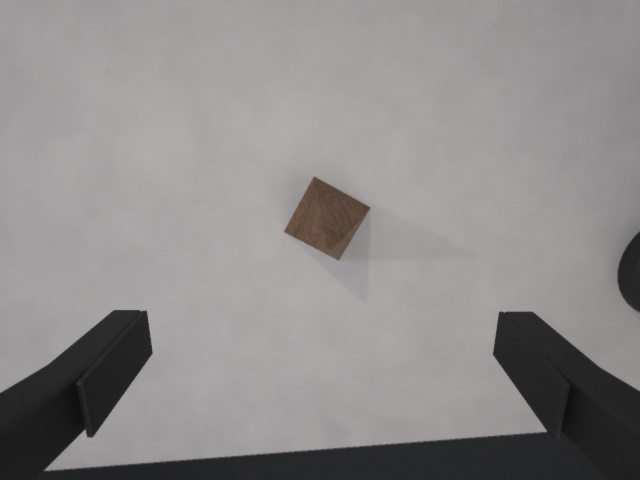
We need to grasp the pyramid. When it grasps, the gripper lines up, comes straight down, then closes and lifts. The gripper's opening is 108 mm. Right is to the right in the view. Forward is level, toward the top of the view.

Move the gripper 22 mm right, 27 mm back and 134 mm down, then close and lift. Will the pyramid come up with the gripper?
No

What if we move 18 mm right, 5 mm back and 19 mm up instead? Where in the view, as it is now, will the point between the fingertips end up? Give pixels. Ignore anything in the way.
(386, 383)

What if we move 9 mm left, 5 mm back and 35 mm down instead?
(299, 298)

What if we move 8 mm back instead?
(321, 355)
